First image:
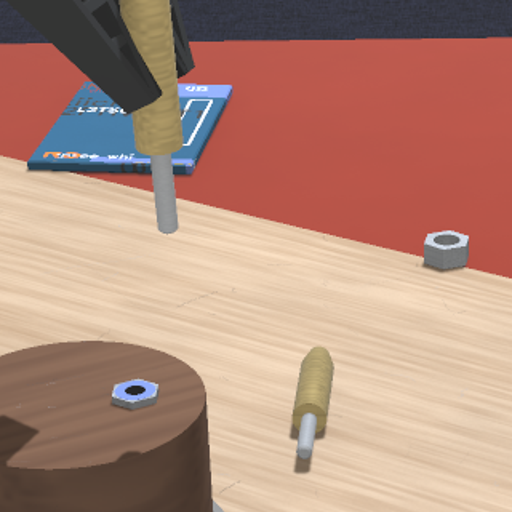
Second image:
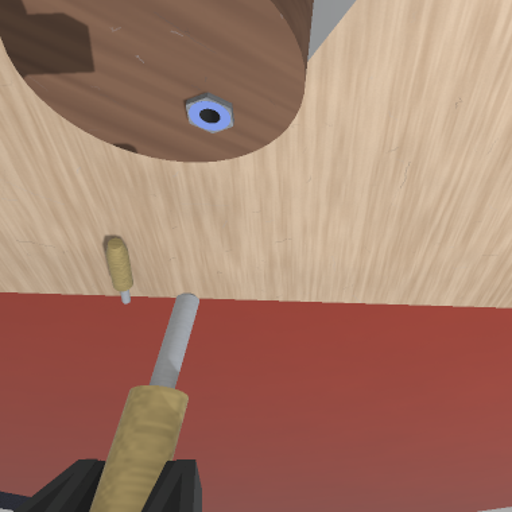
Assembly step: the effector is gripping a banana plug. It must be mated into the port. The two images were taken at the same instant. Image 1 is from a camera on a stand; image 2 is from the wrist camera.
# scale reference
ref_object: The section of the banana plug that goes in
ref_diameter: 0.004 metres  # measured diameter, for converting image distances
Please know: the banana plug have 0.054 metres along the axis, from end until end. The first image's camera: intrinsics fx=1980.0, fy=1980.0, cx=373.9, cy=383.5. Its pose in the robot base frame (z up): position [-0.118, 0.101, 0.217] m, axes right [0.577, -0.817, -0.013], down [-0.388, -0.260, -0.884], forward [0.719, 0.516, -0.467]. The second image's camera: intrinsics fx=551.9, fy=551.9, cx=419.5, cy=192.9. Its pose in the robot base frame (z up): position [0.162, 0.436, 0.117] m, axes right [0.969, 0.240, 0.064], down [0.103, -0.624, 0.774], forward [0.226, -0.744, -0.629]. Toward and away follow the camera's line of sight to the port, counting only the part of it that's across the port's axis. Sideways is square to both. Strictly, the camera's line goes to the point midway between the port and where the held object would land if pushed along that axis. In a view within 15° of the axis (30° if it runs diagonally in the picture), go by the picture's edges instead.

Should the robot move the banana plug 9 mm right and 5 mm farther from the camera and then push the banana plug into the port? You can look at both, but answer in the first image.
Not yet. That move goes the wrong way. Swing the banana plug's rear end 3° farther from the camera, pivoting on its tip. Shift the banana plug 9 mm left and 5 mm farther from the camera. Then slide it straight in.
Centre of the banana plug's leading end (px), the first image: (168, 230)
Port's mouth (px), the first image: (135, 390)
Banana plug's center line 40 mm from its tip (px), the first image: (148, 35)
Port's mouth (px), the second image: (209, 116)
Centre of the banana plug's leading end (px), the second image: (189, 296)
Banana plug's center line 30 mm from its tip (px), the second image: (135, 476)
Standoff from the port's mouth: 37 mm
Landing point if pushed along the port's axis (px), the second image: (221, 150)
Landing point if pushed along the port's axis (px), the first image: (179, 399)

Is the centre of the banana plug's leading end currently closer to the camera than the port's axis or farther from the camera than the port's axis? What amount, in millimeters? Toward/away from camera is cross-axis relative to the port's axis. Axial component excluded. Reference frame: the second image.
Farther, 10 mm

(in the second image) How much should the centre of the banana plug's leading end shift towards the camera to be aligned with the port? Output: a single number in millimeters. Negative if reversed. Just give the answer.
10
